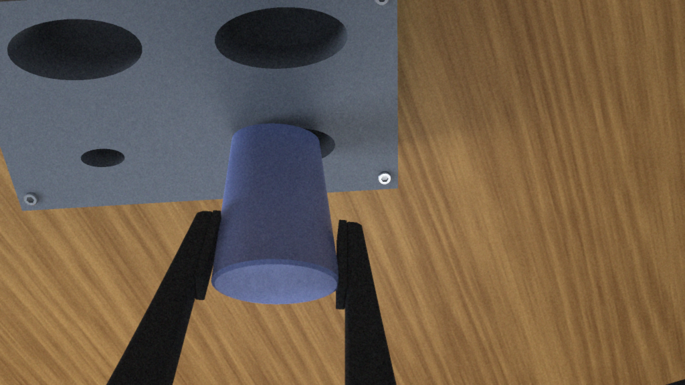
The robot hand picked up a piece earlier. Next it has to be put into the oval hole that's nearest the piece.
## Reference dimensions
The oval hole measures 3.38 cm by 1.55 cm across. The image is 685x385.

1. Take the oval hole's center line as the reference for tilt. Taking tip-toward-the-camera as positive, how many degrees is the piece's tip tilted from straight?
2 degrees

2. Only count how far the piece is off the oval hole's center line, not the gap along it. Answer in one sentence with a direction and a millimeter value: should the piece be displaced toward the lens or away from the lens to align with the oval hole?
It should be displaced 3 mm away from the lens.

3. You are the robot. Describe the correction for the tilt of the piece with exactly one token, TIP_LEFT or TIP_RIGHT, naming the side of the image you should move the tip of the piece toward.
TIP_RIGHT

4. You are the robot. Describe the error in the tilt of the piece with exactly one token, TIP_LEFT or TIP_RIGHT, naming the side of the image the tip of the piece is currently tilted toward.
TIP_LEFT

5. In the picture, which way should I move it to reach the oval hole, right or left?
right

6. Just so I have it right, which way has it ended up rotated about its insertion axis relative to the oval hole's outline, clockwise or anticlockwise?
Clockwise
